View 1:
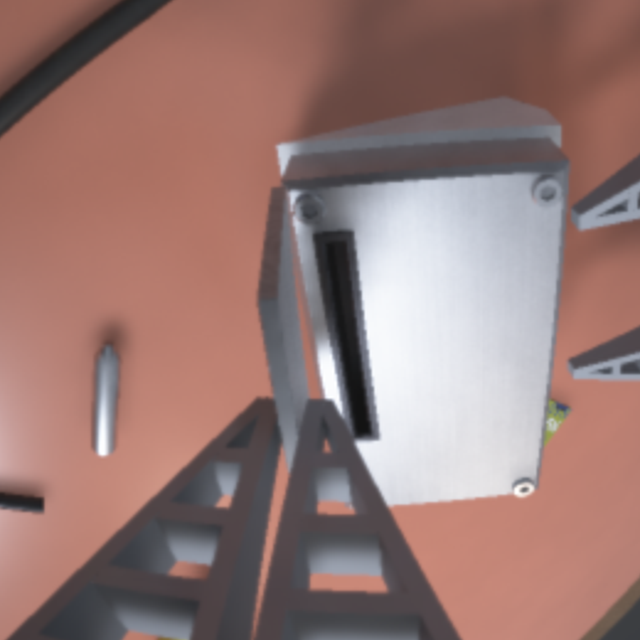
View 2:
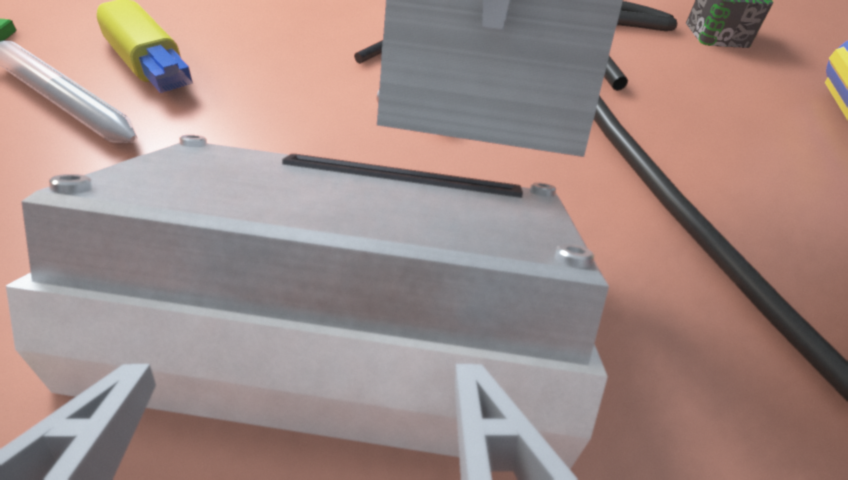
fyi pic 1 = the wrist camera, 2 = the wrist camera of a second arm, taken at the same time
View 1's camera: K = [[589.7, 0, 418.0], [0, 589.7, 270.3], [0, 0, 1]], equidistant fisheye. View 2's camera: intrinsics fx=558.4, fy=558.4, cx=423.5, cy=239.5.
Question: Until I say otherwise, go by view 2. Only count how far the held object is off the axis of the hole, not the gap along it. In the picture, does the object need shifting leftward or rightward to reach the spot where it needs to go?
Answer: It needs shifting leftward.
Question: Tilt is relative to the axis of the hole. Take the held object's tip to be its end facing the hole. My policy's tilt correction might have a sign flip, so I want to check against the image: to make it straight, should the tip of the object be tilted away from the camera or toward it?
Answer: The tip should be tilted toward the camera.
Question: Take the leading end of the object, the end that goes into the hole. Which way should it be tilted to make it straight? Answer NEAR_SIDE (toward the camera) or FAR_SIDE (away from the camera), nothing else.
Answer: NEAR_SIDE
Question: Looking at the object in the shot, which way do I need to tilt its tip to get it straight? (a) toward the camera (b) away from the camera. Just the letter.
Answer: a
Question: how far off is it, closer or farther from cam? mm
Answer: farther, 9 mm
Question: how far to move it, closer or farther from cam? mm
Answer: closer, 9 mm
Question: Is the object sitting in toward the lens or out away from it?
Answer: out
